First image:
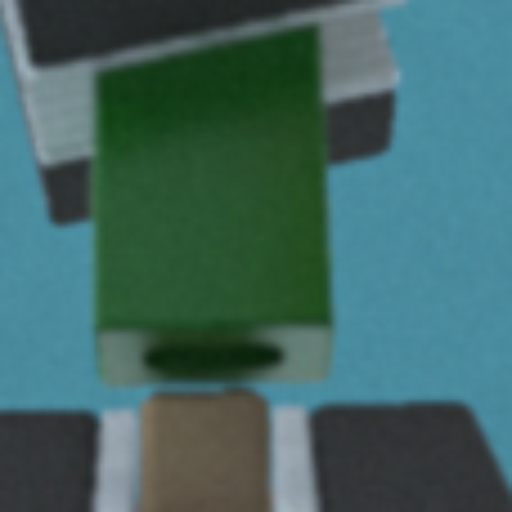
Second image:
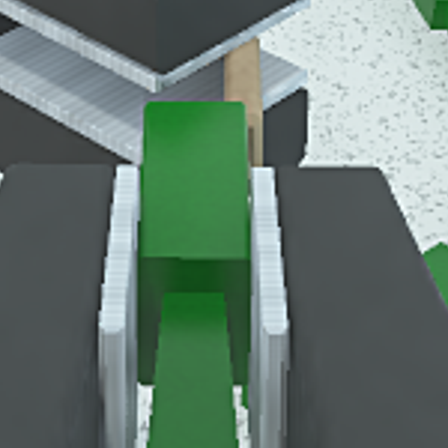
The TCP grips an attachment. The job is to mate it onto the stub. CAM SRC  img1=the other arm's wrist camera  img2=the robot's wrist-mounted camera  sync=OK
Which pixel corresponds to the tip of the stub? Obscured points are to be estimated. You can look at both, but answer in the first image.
[204, 394]
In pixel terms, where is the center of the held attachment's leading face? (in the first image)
[214, 357]
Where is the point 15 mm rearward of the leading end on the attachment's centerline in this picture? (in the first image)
[208, 104]
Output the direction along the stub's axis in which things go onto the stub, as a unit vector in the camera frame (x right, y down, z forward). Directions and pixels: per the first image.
[0.03, 0.88, -0.47]
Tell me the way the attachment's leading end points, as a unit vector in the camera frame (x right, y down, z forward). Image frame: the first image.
[0.03, 0.88, -0.47]
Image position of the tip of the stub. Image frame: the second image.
[244, 152]
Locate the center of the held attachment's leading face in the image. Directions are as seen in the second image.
[194, 160]
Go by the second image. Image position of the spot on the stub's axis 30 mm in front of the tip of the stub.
[252, 392]
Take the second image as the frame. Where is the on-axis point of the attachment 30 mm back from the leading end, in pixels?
[193, 402]
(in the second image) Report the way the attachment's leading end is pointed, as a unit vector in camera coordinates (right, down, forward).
[0.00, -0.47, 0.88]
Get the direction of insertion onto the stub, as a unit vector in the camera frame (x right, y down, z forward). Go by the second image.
[0.00, -0.47, 0.88]
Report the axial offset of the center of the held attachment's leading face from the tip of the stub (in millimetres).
0.5 mm
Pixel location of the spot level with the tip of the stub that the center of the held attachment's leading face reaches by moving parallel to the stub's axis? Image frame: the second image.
[194, 157]
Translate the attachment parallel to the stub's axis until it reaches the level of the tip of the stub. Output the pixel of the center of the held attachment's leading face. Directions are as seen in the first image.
[214, 365]
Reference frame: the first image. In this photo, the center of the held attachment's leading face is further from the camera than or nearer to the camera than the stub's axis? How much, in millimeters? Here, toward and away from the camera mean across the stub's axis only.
nearer, 4.2 mm
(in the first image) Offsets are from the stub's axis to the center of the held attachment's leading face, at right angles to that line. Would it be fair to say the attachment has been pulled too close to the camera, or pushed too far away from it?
pulled
